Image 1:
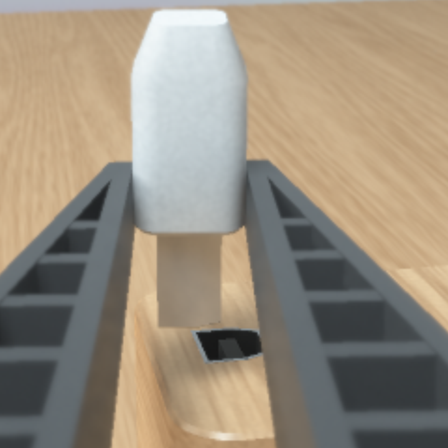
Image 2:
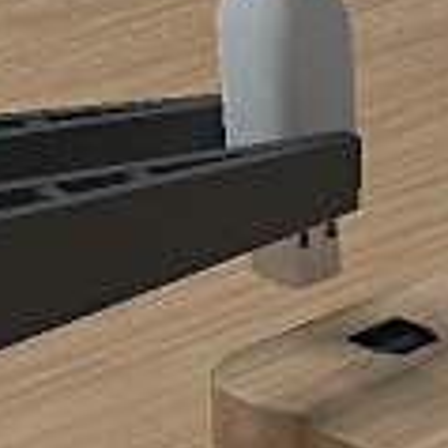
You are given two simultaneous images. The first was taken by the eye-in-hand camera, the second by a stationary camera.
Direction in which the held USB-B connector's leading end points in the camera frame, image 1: [0.00, 0.97, 0.24]
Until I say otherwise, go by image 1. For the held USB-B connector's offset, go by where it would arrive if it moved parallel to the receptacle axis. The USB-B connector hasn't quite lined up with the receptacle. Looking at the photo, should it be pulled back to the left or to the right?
It should be pulled back to the right.
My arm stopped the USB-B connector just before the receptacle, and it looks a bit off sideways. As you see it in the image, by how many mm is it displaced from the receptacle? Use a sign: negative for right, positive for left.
+5.2 mm
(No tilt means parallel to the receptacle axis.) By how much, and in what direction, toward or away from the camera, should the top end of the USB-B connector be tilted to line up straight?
5° away from the camera
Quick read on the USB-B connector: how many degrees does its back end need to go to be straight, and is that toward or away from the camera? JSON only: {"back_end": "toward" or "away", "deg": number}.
{"back_end": "away", "deg": 5}
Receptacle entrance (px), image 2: (395, 337)
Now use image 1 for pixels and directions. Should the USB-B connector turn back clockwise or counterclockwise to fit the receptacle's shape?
counterclockwise
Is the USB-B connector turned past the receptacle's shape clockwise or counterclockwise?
clockwise
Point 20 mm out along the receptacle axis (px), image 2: (397, 166)
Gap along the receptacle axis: 8.1 mm
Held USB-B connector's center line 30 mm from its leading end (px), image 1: (189, 67)
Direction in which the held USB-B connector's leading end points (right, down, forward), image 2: [0.05, 0.87, 0.49]
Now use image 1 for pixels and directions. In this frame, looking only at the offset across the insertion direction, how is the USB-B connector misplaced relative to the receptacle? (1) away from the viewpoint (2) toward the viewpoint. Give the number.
2
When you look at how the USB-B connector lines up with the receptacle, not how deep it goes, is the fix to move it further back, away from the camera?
Yes
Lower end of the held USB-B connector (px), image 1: (189, 312)
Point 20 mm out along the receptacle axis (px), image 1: (231, 191)
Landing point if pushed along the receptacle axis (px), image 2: (301, 341)
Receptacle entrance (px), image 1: (232, 343)
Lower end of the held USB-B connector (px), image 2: (300, 272)
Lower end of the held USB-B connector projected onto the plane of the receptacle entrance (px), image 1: (189, 377)
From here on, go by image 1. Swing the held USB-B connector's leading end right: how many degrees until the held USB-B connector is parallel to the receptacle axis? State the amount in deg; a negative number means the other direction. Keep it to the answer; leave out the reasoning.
1
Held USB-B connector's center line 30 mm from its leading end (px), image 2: (283, 13)
